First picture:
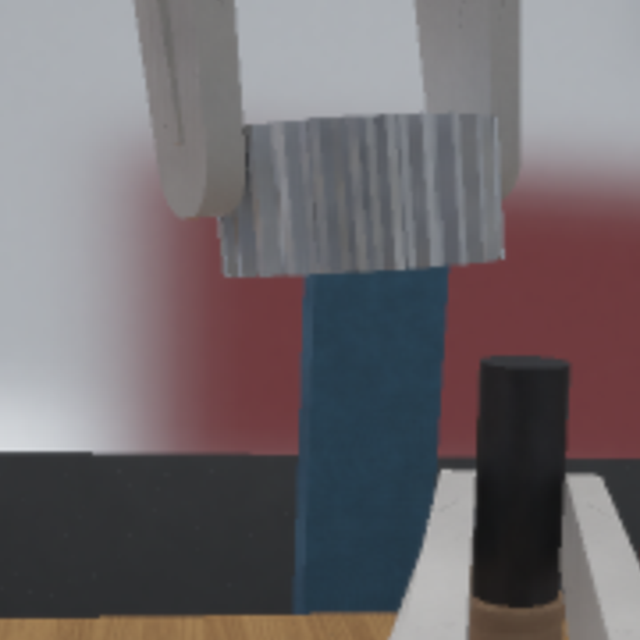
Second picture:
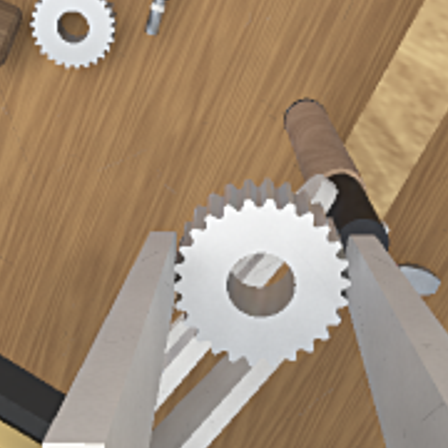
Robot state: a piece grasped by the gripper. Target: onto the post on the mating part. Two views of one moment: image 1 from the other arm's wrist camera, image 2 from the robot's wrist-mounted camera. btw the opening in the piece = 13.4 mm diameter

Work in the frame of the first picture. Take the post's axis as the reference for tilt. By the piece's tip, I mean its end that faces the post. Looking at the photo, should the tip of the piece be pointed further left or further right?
It should be pointed further left.
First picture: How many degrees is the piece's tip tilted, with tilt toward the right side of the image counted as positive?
5°
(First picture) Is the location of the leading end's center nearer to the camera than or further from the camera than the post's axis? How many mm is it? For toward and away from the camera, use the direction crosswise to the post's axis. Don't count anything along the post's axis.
12.0 mm nearer
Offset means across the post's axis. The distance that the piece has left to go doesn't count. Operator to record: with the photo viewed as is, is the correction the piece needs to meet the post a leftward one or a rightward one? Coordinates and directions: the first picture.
Rightward
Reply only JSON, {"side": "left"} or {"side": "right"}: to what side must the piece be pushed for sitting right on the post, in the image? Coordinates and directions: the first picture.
{"side": "right"}
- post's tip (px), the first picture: (525, 361)
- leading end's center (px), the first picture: (364, 266)
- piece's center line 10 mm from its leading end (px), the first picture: (358, 183)
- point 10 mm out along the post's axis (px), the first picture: (528, 287)
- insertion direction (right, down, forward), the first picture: [-0.03, 0.97, 0.25]
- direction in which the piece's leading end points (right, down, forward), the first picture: [0.06, 0.97, 0.22]
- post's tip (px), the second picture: (361, 244)
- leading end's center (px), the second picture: (259, 257)
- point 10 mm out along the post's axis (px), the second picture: (370, 262)
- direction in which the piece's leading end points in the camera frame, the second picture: [0.03, -0.32, 0.95]
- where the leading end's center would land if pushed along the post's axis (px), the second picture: (255, 234)
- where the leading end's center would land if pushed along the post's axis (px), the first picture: (363, 370)
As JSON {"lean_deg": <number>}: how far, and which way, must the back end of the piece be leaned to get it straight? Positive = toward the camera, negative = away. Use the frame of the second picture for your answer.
{"lean_deg": -5}
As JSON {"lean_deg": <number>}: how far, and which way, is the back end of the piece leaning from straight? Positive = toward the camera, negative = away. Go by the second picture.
{"lean_deg": 5}
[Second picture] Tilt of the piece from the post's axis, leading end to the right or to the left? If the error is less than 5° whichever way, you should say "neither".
neither
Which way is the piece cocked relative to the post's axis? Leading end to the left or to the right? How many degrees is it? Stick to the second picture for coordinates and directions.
1° right
